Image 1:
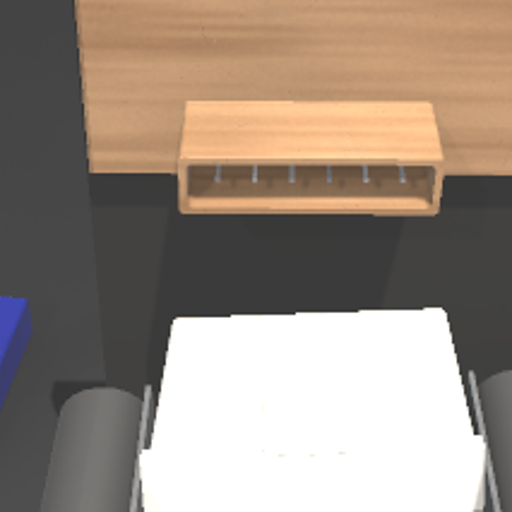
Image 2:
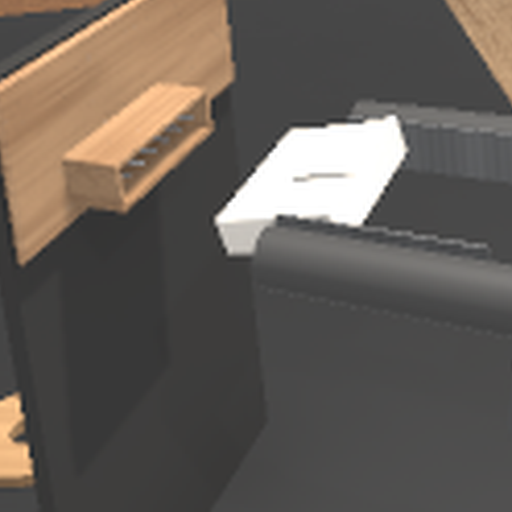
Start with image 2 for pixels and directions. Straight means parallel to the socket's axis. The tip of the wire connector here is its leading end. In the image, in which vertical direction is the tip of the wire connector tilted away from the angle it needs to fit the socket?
Down
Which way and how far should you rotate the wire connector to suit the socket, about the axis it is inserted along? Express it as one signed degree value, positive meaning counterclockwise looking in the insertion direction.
-3°
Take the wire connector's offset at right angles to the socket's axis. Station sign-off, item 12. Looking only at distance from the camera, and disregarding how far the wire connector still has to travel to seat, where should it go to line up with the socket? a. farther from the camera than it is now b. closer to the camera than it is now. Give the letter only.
b
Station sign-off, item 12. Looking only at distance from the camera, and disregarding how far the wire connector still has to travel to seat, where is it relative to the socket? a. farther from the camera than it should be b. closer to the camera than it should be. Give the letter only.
a
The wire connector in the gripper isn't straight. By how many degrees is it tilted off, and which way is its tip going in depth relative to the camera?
8°, tip away from the camera
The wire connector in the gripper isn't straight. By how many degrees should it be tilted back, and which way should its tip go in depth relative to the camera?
8°, tip toward the camera
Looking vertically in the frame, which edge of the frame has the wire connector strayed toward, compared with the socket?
The bottom edge
